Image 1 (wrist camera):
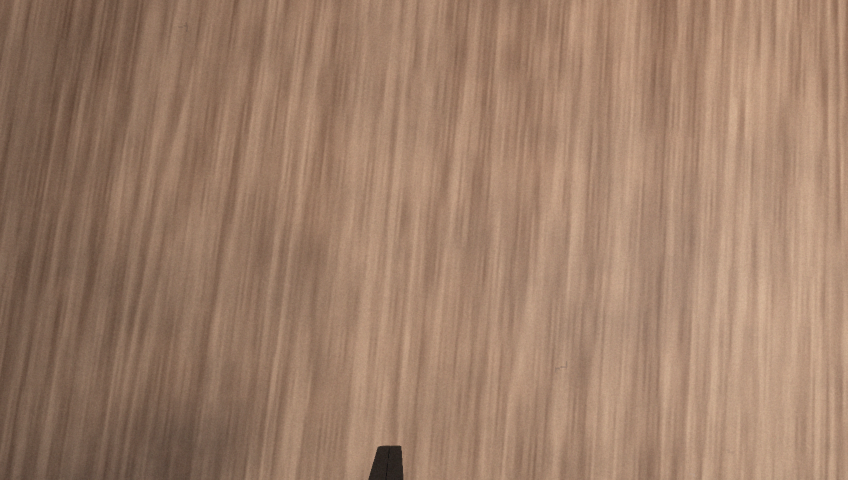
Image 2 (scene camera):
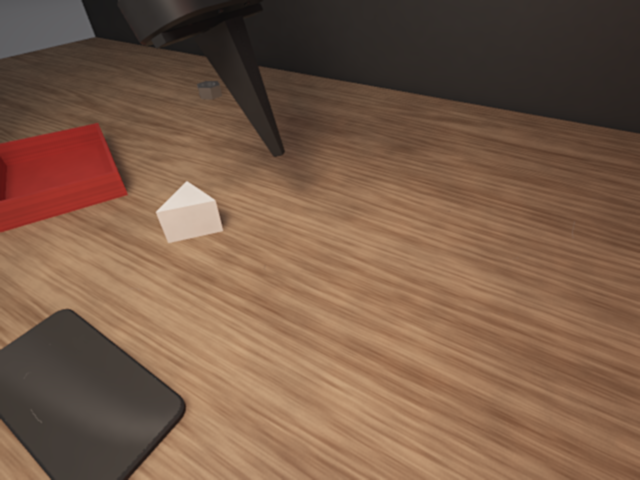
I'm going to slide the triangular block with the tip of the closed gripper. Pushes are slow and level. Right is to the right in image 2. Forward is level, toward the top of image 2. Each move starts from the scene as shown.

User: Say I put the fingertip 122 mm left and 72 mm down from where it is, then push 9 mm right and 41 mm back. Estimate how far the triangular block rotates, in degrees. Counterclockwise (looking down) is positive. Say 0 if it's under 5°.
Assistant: 14

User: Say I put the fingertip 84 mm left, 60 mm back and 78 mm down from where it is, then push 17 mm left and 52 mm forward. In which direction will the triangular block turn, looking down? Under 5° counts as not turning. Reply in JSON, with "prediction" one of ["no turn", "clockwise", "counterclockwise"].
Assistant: {"prediction": "clockwise"}

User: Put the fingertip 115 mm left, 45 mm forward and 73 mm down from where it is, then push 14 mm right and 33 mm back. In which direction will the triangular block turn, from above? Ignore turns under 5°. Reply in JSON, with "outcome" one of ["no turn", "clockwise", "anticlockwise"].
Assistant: {"outcome": "clockwise"}

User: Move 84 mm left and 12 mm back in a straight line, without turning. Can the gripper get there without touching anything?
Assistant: Yes

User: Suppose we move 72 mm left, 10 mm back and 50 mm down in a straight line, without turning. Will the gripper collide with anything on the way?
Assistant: Yes
